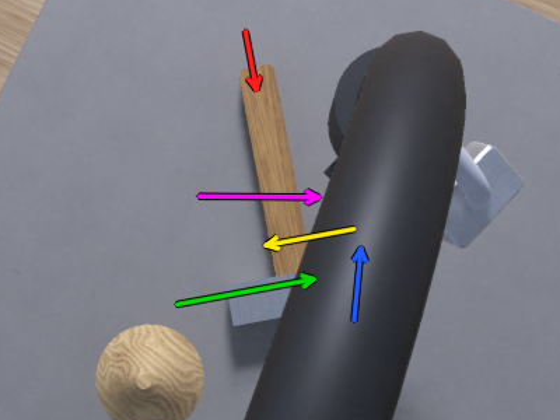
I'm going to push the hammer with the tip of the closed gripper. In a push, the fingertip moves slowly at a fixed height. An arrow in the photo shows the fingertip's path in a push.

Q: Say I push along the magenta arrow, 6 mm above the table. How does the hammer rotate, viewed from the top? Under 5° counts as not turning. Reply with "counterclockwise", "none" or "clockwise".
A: clockwise
